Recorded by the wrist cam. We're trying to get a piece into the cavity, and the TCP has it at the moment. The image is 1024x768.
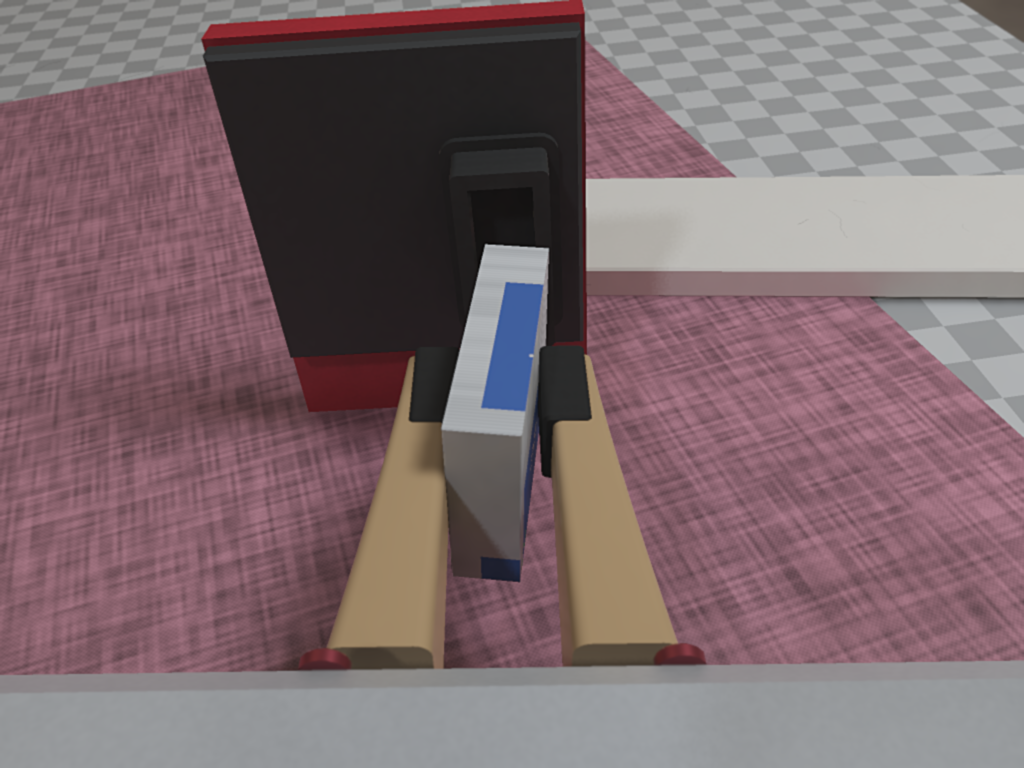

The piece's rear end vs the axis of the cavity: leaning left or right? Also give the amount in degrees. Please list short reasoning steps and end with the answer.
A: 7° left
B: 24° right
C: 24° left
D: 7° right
Leading end at (516, 322)
30 mm back along its center line: (494, 449)
If it were straight, that would be at (520, 449)
The difference has a component of 26.2 px left
At about 6.91 px/mm, that's 26.2 / 6.91 = 3.8 mm
Its rear end leans asin(3.8 / 30) = 7° that way, so its leading end points right
=> A

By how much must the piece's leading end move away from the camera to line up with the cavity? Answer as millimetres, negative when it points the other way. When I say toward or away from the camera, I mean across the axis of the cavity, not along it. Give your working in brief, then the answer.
Leading end at (516, 322), cavity at (505, 267)
Gap along the axis ≈ 11.4 mm
Pushed straight in, it lands at (515, 283)
Its miss has a component of 15.6 px away from the camera
Scale that way ≈ 4.65 px/mm
Offset = 15.6 / 4.65 = 3.4 mm
=> -3.4

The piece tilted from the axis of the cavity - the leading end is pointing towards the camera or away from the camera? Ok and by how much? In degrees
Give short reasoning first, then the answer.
Leading end at (516, 322)
30 mm back along its center line: (494, 449)
If it were straight, that would be at (520, 449)
The difference has a component of 0.6 px away from the camera
At about 4.83 px/mm, that's 0.6 / 4.83 = 0.1 mm
Its rear end leans asin(0.1 / 30) = 0° that way
=> 0°

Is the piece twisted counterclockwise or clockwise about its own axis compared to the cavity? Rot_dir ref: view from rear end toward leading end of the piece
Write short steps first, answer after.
Across its leading end, its midline runs from (487, 320) to (546, 324)
Matched to the cavity, that would run from (487, 321) to (546, 322)
So it's rolled about 3° clockwise
=> Clockwise

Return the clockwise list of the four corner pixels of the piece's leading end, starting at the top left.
(485, 244), (548, 248), (544, 391), (488, 387)

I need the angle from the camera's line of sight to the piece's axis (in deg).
38°

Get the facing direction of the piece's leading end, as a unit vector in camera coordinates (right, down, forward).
[0.11, -0.66, 0.74]
